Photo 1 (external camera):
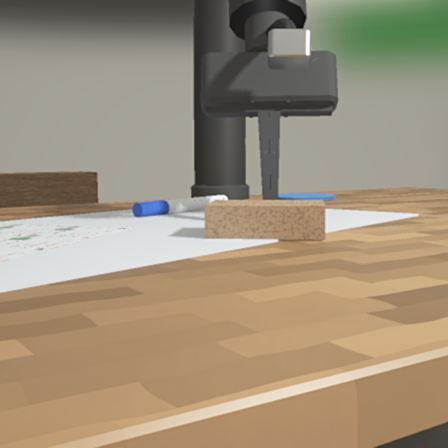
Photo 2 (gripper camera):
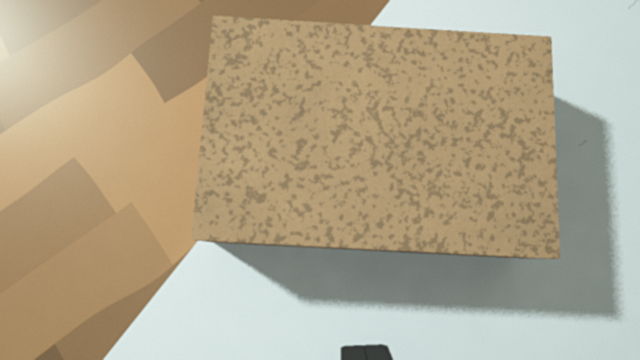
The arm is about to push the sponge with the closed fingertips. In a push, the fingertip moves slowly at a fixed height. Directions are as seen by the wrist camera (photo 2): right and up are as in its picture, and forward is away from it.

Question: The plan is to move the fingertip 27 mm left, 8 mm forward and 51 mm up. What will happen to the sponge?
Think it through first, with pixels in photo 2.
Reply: The push goes from [363, 350] to [269, 169].
In photo 2, it goes mostly up.
The center of mass is at [373, 145].
The push's line passes left of the center of mass.
Pushing up, left of the center of mass, turns it clockwise.
Answer: It slides, and turns clockwise by about 25° (seen from above).
